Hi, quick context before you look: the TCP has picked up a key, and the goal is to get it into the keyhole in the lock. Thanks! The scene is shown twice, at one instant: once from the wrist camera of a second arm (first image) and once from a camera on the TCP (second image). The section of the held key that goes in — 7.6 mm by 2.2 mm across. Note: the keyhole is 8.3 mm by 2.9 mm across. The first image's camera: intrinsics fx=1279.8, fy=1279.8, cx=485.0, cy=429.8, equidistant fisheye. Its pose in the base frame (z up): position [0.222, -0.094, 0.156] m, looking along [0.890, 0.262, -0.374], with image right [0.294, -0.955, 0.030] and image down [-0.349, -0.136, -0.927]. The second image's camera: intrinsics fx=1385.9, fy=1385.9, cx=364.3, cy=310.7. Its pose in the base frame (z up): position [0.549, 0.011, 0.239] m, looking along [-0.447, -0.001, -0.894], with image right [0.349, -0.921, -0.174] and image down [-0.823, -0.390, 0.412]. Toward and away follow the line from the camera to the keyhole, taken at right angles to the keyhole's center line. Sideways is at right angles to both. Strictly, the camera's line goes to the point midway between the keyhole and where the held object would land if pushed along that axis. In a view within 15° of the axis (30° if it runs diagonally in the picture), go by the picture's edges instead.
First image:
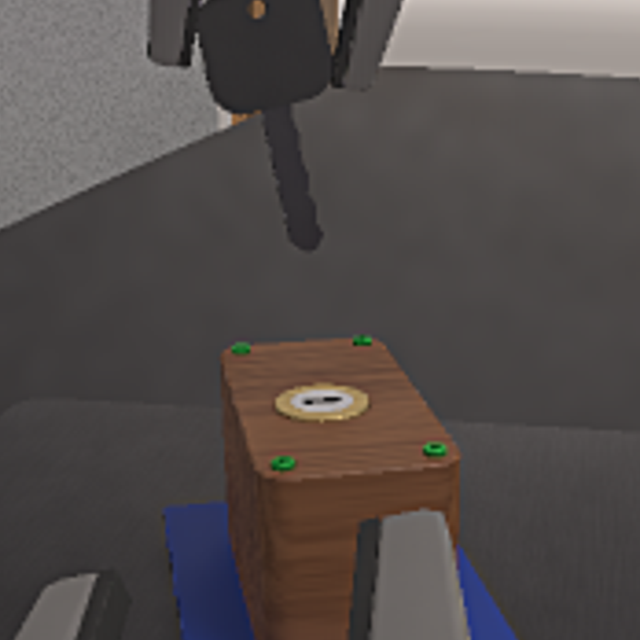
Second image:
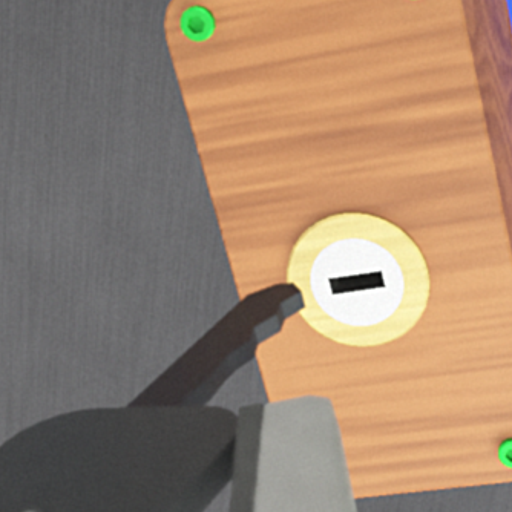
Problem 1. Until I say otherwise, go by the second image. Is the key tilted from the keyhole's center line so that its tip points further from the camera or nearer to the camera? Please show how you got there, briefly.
Tip at (287, 290)
30 mm back along its center line: (167, 407)
If it were straight, that would be at (221, 407)
The difference has a component of 27.8 px further from the camera
At about 8.13 px/mm, that's 27.8 / 8.13 = 3.4 mm
Its rear end leans asin(3.4 / 30) = 7° that way, so its tip points nearer to the camera
Answer: nearer
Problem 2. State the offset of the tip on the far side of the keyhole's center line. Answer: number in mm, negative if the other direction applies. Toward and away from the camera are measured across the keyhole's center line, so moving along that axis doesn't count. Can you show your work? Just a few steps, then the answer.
The second image: tip at (287, 290), keyhole at (356, 282)
The first image: tip at (310, 250), keyhole at (322, 400)
Let g be the gap along the axis, d the offset away from the second image's camera, and s the offset to the right in the second image
s ≈ -7.8 mm
In the second image it looks 4.4 mm out along the axis: 0.43 g + 0.9 d + 0.04 s = 4.4
In the first image it looks 33.1 mm out along the axis: 0.94 g - 0.31 d - 0.17 s = 33.1
Solving: g = 30.7 mm, d = -9.4 mm
Answer: -9.4
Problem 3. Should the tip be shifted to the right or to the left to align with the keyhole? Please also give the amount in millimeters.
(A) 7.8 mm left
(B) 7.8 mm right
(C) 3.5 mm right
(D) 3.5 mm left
B
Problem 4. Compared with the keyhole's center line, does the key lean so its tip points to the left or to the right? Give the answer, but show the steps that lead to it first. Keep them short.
Tip at (287, 290)
30 mm back along its center line: (167, 407)
If it were straight, that would be at (221, 407)
The difference has a component of 49.7 px to the left
At about 9.67 px/mm, that's 49.7 / 9.67 = 5.1 mm
Its rear end leans asin(5.1 / 30) = 10° that way, so its tip points to the right
Answer: right
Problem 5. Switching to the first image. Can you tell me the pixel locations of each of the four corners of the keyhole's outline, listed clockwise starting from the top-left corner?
(302, 400), (339, 397), (342, 401), (304, 404)
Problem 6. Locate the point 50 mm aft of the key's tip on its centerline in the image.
(261, 28)
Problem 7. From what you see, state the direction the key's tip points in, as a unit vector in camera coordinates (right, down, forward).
[0.17, 0.90, 0.41]
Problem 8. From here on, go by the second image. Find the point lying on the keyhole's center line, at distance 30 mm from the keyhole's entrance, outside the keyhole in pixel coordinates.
(314, 376)
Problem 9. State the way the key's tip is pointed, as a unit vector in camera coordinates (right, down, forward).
[0.37, -0.42, 0.83]
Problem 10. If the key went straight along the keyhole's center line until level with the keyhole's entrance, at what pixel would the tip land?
(335, 204)
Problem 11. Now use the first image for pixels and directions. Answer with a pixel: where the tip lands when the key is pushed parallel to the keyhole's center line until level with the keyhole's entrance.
(311, 382)
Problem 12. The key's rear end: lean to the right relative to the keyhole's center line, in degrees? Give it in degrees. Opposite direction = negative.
-12
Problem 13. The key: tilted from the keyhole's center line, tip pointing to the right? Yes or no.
yes
